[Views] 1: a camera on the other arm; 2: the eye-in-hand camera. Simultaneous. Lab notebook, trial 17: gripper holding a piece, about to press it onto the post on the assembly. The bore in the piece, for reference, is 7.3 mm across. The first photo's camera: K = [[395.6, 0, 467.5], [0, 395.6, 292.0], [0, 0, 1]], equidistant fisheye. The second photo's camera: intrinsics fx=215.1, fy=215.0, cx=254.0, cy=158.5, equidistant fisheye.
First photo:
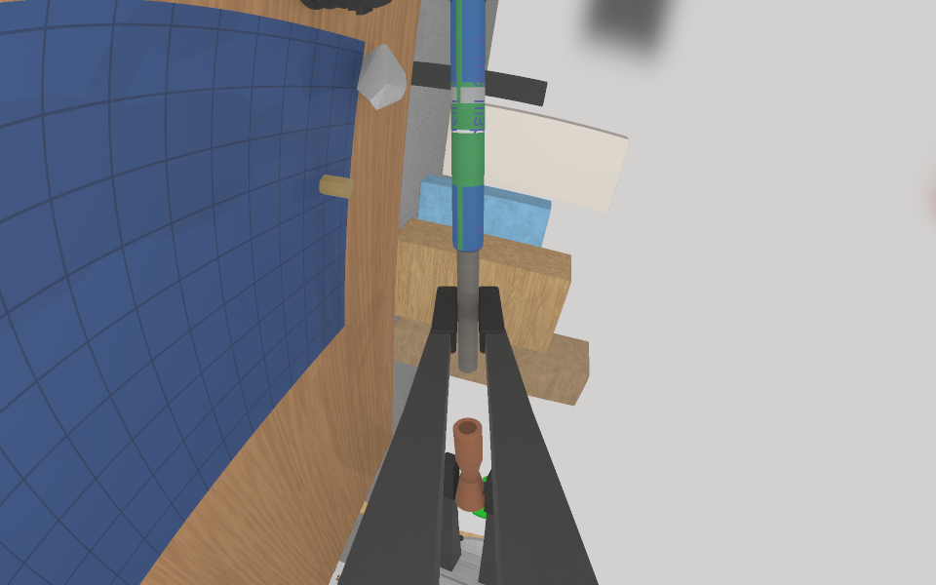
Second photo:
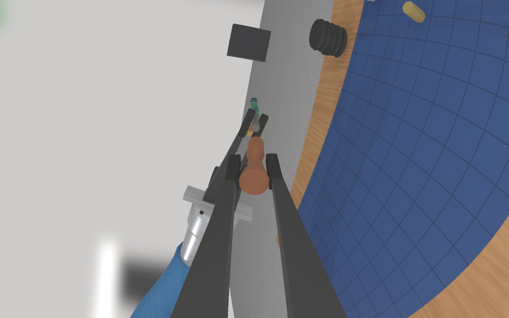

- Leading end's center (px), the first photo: [467, 427]
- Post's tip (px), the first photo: [468, 368]
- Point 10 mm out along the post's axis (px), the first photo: [468, 389]
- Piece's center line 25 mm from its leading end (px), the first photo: [469, 465]
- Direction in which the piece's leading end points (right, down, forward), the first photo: [-0.04, -0.89, -0.46]
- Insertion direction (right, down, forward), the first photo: [0.00, -0.88, -0.47]
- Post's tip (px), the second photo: [255, 128]
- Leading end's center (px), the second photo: [255, 143]
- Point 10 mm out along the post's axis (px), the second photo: [256, 132]
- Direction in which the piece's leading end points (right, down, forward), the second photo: [0.02, -0.44, 0.90]
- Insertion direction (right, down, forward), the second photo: [-0.02, -0.45, 0.90]
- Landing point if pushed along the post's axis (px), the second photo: [255, 130]
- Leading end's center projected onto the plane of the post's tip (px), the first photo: [467, 372]
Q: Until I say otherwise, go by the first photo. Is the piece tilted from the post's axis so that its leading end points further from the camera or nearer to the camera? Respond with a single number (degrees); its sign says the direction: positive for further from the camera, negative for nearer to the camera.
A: 0.7
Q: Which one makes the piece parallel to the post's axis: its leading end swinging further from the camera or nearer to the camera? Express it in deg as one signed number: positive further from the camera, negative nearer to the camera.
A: -0.7
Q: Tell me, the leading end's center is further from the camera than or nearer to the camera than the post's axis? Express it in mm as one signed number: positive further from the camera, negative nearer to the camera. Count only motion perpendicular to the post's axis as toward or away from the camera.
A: -2
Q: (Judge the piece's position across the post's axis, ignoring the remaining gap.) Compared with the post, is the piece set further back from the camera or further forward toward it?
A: Further forward
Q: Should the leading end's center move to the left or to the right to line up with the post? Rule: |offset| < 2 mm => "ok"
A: ok
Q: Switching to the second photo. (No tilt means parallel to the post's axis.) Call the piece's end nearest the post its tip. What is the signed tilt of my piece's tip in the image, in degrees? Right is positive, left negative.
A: 2.3°
